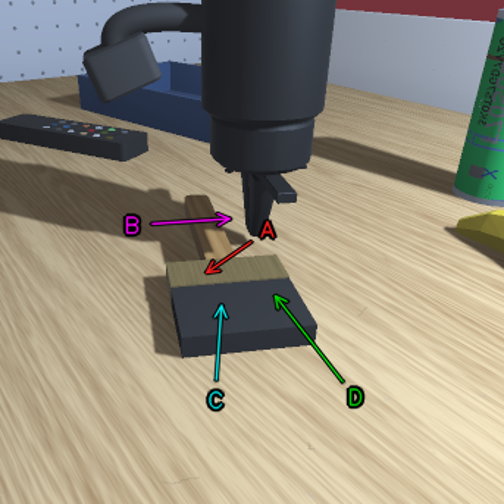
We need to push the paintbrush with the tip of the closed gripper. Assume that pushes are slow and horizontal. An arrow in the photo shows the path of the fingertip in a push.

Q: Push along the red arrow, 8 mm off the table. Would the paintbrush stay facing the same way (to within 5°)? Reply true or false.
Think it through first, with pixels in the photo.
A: The push goes from (251, 241) to (206, 272).
In the photo, it goes mostly left.
The center of mass is at (223, 273).
The push's line passes above the center of mass.
Pushing left, above the center of mass, turns it counterclockwise.
Answer: false
